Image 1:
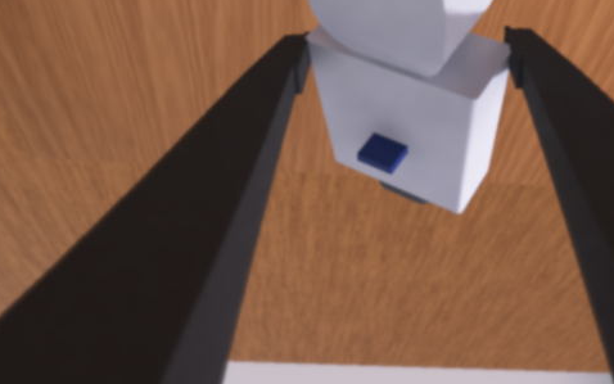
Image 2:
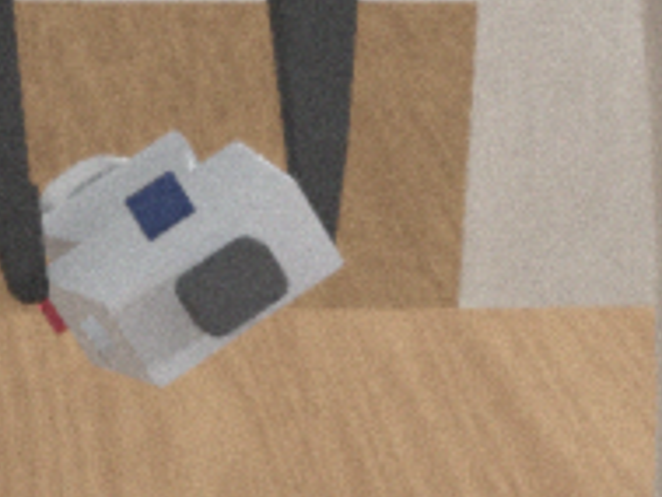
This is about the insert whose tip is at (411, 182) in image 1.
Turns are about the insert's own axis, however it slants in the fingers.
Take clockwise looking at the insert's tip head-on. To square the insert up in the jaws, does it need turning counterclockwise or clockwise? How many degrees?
Clockwise, 30°
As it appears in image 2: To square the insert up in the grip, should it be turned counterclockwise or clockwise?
Clockwise
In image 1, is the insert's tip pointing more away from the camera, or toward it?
Away
